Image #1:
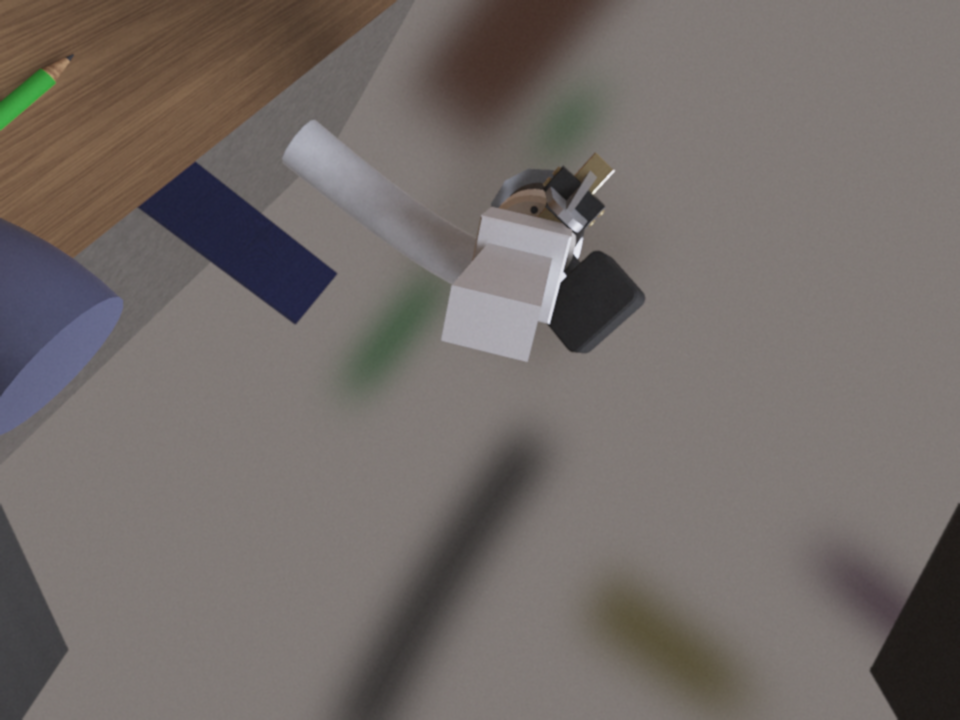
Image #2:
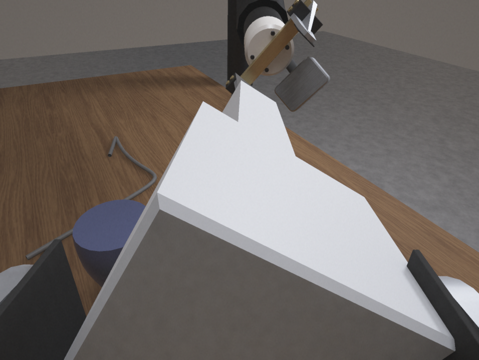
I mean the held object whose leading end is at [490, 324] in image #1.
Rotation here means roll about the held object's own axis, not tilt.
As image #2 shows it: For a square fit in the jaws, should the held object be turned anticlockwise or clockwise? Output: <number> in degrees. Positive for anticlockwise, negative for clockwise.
30
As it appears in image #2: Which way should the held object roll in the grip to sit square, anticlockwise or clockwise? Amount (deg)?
Anticlockwise, 30°
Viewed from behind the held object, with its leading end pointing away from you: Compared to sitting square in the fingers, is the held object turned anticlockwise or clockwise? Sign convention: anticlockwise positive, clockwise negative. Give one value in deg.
-30
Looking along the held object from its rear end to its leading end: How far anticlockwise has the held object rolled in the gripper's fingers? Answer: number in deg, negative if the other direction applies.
-30
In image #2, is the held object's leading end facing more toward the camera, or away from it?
Away
